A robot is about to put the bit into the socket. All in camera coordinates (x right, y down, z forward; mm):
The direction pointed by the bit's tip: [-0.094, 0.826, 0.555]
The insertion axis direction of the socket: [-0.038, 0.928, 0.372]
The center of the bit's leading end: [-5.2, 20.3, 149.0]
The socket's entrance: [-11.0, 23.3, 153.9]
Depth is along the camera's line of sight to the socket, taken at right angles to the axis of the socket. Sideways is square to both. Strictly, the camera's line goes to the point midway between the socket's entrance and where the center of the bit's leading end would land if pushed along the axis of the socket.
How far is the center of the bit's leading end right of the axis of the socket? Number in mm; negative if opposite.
6
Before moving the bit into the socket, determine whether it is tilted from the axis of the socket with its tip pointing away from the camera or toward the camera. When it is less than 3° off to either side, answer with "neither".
Away
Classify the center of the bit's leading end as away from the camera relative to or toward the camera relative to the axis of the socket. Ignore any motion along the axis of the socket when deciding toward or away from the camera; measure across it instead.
Toward
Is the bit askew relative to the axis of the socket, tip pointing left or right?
Left
